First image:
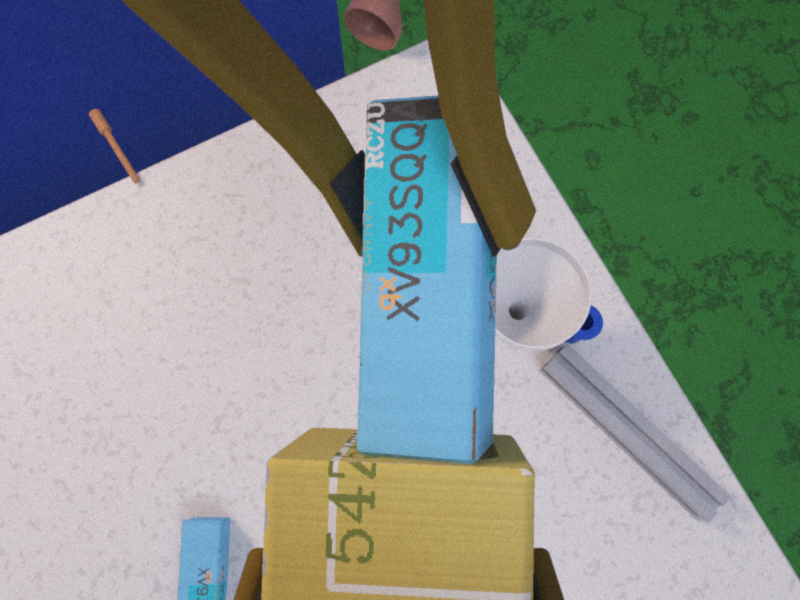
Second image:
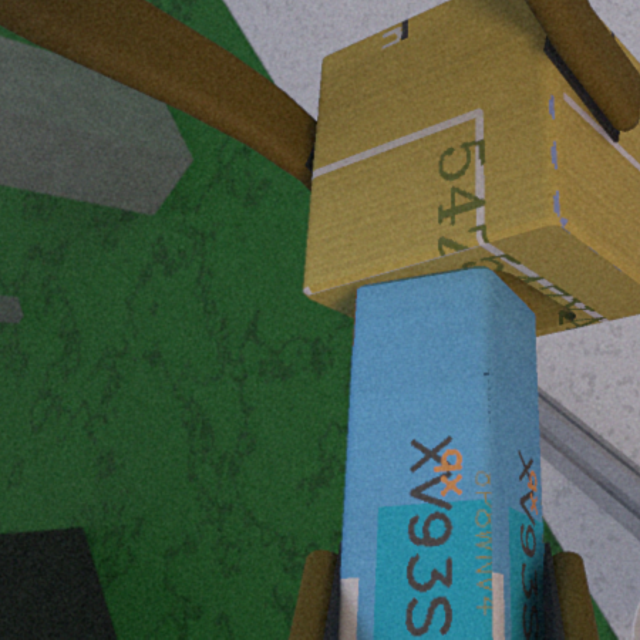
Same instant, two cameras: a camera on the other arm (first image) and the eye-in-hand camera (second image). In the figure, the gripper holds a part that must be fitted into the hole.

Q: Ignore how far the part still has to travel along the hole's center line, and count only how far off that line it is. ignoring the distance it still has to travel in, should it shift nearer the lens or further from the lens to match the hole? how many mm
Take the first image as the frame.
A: further from the lens, 7.3 mm

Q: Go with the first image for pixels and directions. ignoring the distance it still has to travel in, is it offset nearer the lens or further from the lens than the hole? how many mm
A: nearer the lens, 7.3 mm
